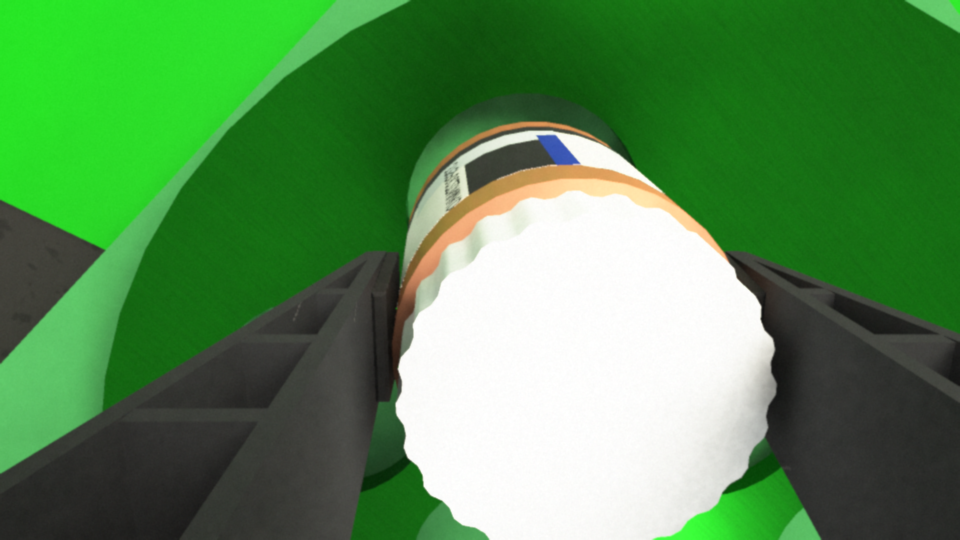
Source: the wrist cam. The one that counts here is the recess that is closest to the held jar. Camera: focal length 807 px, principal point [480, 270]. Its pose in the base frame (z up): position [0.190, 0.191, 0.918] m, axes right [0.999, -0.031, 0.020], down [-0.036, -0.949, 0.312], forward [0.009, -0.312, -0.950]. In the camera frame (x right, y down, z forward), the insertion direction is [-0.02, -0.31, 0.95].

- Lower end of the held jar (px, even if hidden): [529, 243]
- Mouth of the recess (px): [524, 213]
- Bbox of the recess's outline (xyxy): [407, 94, 642, 322]
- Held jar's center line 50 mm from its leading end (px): [564, 337]
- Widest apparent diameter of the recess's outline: 237 px
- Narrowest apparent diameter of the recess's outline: 228 px
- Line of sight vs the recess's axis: 15 degrees
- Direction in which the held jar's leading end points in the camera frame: [-0.05, -0.32, 0.95]

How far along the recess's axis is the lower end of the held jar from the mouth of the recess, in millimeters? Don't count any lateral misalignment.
Can't tell exactly when looking along the axis: probably 3 to 23 mm. A side view would settle it.
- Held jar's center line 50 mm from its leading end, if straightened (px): [556, 336]
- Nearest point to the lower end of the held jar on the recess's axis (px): [530, 231]
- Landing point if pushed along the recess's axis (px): [524, 224]

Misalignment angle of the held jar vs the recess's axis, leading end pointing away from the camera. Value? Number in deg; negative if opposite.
-1

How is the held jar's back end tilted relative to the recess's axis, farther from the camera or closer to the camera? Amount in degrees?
Farther, 1 degree

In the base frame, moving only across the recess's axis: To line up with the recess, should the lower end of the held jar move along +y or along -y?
+y

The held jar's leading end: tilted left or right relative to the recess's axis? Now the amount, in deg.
Left, 1 degree

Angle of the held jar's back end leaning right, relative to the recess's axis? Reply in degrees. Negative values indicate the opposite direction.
+1

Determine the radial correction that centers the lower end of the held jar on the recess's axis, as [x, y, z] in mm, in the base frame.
[0.1, 2.4, 0.0]

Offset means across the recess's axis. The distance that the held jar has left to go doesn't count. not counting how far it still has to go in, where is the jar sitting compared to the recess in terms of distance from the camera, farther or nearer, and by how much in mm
farther, 2.4 mm

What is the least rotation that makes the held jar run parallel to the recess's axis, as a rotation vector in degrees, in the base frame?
[0, -2, 0]

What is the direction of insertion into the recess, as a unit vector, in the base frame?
[0.00, 0.00, -1.00]
